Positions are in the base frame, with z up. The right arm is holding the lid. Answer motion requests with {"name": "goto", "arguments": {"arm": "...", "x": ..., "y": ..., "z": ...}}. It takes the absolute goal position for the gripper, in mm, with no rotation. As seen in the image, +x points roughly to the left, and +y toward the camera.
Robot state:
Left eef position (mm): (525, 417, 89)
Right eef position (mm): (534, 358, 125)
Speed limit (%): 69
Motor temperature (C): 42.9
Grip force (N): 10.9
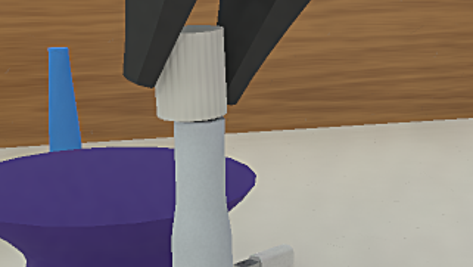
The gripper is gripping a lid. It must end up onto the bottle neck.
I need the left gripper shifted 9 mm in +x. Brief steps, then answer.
Now at (525, 417, 89)
Move by (9, 0, 0)
x: 525 + 9 = 534
y: 417 + 0 = 417
z: 89 + 0 = 89
=> {"name": "goto", "arguments": {"arm": "left", "x": 534, "y": 417, "z": 89}}
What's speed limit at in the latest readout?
69%
